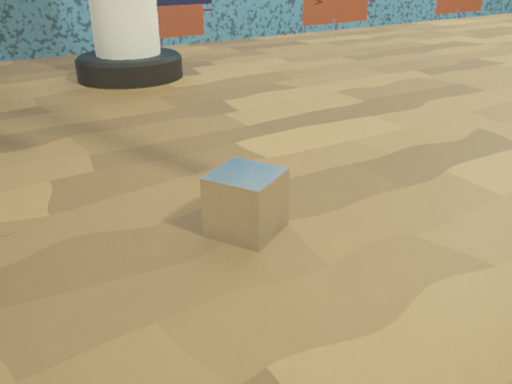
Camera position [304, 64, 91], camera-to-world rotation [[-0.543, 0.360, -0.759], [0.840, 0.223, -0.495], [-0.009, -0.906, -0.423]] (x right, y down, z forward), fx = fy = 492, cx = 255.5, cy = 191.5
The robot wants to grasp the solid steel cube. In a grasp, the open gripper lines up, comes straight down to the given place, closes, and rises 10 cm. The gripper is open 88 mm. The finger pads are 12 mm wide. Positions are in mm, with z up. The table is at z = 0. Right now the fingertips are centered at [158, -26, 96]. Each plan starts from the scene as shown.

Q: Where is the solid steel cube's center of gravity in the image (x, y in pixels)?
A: [246, 202]

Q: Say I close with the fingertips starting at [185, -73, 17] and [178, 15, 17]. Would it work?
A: Yes

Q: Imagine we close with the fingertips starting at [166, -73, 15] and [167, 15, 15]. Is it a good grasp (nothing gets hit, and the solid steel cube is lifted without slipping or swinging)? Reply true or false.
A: true

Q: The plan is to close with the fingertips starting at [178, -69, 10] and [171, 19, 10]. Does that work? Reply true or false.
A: true

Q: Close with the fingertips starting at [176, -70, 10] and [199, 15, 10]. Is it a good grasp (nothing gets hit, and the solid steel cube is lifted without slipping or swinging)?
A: No.

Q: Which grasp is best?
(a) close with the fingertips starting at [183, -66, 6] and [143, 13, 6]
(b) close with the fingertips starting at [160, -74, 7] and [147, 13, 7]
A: (a)

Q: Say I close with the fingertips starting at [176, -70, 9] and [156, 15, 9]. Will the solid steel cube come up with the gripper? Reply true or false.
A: true

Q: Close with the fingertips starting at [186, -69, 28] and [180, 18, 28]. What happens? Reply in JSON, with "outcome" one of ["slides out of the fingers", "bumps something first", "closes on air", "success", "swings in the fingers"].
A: {"outcome": "closes on air"}

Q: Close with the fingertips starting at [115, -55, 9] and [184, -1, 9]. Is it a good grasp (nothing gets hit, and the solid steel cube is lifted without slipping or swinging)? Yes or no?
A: No
